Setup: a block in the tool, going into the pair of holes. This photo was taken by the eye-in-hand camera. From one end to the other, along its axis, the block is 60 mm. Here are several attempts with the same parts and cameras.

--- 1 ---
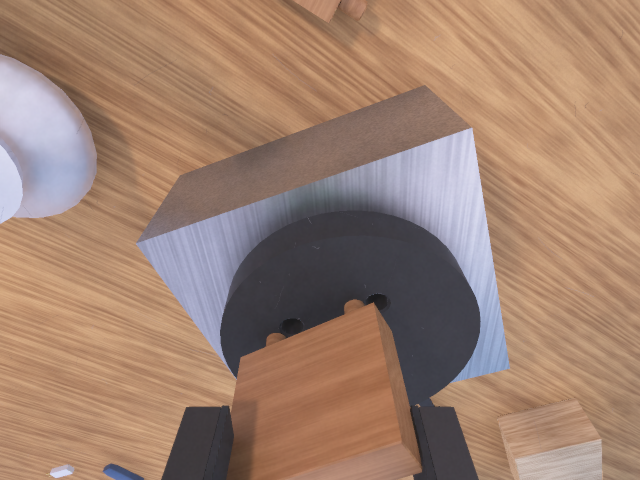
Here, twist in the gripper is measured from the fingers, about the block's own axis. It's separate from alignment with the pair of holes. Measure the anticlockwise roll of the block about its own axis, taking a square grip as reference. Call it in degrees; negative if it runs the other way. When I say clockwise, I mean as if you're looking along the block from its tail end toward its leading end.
29
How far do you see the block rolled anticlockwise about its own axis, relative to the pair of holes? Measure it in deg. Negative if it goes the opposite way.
9
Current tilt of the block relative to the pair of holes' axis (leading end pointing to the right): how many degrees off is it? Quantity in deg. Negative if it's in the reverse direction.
0
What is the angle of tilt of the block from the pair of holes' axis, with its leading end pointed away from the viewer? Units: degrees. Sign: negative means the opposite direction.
0
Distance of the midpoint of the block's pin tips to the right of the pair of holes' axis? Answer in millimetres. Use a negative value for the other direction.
-7.7
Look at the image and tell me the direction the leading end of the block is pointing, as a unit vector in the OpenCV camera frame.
[-0.03, -0.54, 0.84]

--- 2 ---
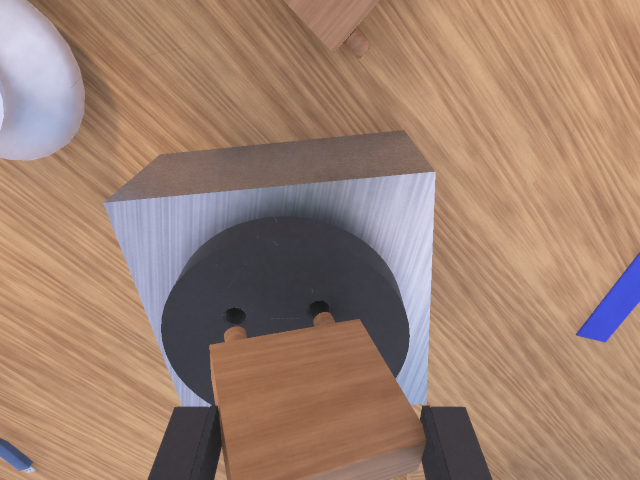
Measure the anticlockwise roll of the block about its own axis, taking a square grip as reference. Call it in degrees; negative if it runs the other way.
-7
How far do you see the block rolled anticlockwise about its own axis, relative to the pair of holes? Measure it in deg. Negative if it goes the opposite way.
-11
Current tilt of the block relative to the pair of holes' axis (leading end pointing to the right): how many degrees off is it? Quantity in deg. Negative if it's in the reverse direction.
-20
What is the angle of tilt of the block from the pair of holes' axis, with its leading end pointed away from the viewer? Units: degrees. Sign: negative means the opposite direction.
-2
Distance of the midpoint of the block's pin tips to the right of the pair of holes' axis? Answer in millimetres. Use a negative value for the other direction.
1.7
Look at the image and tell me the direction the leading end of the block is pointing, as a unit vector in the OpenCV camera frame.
[-0.33, -0.53, 0.78]

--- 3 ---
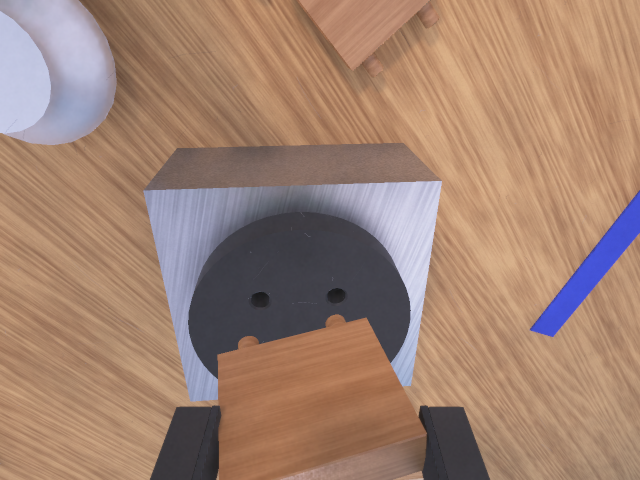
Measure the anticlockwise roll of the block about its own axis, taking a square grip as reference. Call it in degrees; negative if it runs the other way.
7
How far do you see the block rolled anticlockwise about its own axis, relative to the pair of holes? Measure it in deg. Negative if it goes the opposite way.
7
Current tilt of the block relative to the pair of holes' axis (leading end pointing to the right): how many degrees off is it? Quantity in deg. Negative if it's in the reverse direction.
-8
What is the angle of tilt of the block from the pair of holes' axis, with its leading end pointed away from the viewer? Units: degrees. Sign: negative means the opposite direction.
0
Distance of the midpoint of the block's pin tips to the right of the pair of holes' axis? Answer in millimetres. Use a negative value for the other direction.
-3.5
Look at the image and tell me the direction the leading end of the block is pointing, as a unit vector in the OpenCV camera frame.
[-0.23, -0.46, 0.86]

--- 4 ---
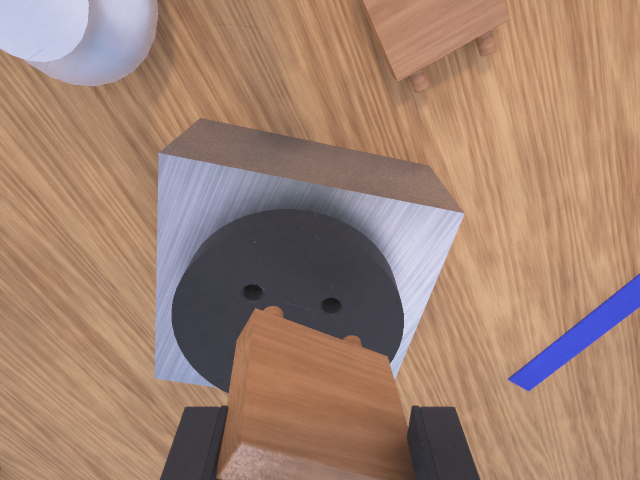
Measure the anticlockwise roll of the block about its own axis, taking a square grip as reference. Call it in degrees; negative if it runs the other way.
-29
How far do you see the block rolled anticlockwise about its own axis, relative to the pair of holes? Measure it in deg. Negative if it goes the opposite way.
-17
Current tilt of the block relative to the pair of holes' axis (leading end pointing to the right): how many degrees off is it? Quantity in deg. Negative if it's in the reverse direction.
-4
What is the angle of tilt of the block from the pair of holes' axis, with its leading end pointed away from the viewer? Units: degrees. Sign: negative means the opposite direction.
-1
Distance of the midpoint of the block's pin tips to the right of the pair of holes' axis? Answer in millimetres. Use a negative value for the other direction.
9.2
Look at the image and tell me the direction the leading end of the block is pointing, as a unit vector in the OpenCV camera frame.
[-0.07, -0.50, 0.87]

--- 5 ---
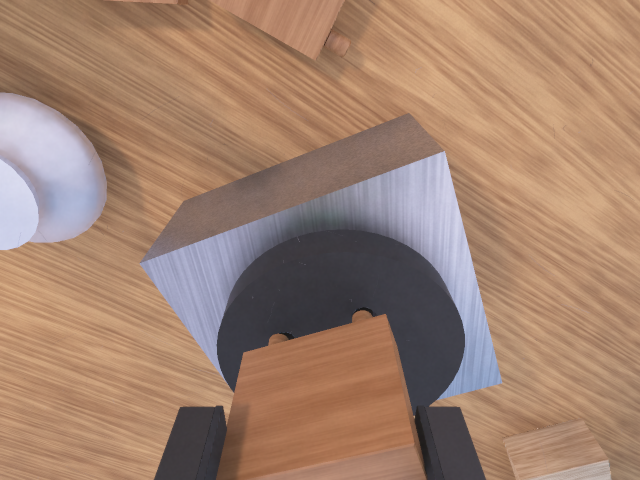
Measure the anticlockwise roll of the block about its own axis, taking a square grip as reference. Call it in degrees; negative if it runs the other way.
20
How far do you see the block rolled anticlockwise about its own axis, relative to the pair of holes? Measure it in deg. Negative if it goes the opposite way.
-2
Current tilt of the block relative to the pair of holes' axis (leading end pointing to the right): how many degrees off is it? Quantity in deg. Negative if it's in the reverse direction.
0
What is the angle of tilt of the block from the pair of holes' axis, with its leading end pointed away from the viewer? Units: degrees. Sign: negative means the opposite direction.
0
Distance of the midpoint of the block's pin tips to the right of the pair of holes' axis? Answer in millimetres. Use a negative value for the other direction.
-1.4
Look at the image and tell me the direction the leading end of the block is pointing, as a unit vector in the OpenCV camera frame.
[0.00, -0.48, 0.88]
